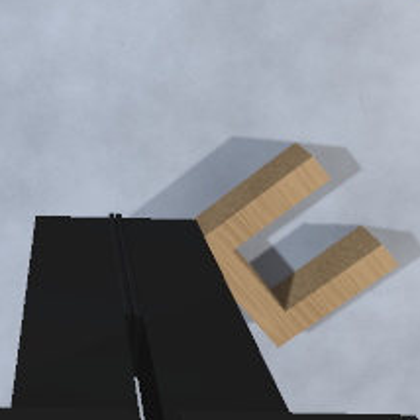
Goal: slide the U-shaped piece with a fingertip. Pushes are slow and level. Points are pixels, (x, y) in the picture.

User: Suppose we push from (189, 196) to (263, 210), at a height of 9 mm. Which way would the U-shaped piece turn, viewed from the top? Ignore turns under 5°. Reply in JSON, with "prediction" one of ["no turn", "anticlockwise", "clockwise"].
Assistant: {"prediction": "clockwise"}
